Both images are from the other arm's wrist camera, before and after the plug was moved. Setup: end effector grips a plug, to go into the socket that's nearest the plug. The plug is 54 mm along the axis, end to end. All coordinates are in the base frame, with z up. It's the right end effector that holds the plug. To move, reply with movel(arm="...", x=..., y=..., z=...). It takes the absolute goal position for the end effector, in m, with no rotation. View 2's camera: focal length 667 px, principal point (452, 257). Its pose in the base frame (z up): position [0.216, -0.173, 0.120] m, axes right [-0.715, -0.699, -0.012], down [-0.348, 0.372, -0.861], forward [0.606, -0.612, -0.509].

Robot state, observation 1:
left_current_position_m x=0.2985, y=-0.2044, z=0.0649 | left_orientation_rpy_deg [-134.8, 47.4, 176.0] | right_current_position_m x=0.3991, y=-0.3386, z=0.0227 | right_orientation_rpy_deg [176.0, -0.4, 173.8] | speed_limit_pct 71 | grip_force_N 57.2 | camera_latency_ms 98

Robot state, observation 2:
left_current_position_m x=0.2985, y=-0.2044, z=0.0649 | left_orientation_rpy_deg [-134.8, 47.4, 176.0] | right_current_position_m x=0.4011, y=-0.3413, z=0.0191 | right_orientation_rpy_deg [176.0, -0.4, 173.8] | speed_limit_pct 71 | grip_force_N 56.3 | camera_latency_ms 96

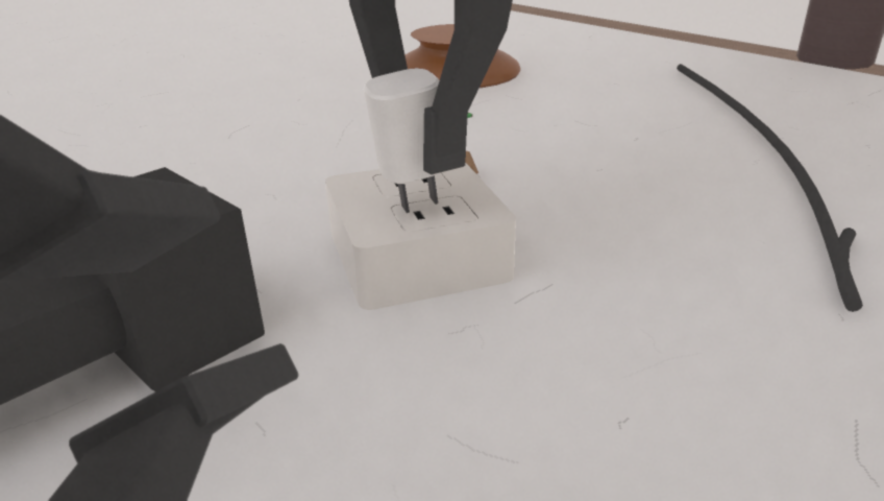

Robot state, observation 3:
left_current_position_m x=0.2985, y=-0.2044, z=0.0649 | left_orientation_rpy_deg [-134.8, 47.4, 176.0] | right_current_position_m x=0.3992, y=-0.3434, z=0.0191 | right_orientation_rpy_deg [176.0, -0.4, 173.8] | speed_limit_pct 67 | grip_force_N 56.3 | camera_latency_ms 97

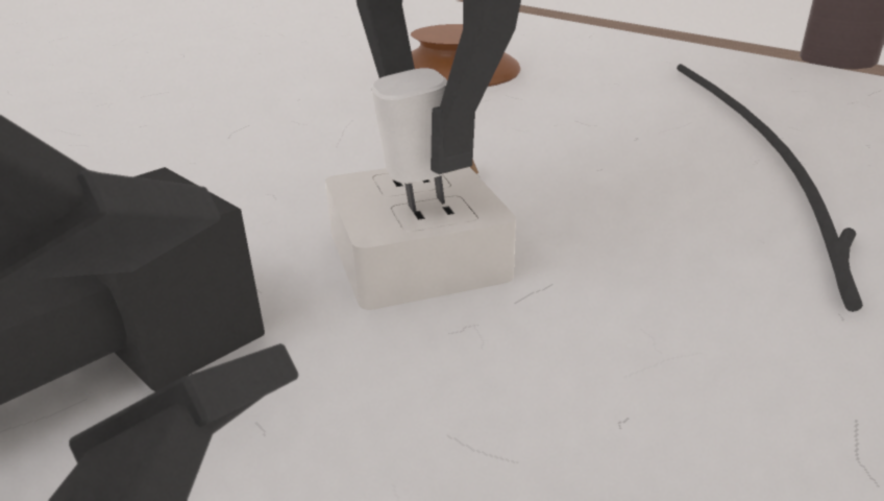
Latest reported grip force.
56.3 N
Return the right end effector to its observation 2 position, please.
movel(arm="right", x=0.4011, y=-0.3413, z=0.0191)
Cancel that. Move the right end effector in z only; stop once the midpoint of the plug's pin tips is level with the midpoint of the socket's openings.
movel(arm="right", x=0.3992, y=-0.3434, z=0.0180)
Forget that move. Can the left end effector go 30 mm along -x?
movel(arm="left", x=0.2685, y=-0.2044, z=0.0649)
